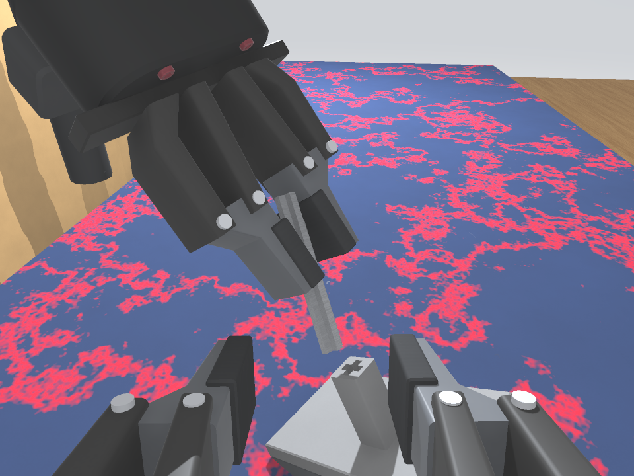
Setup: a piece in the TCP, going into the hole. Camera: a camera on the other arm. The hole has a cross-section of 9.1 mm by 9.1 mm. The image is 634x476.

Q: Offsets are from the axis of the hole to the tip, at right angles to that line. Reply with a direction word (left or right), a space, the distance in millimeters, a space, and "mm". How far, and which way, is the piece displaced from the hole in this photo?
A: left 3.9 mm

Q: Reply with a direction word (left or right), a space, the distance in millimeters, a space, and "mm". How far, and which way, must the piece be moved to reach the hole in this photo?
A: right 3.9 mm

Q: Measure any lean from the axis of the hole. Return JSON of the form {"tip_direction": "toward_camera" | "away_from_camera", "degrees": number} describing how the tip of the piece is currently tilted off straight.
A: {"tip_direction": "toward_camera", "degrees": 10.7}

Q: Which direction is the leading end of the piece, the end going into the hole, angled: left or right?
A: left

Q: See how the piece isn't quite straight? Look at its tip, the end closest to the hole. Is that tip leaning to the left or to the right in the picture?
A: Left

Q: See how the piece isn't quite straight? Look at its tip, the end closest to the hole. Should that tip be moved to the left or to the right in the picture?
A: Right

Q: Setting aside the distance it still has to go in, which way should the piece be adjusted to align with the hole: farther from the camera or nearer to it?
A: Farther

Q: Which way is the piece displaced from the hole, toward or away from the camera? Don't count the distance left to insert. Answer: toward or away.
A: toward
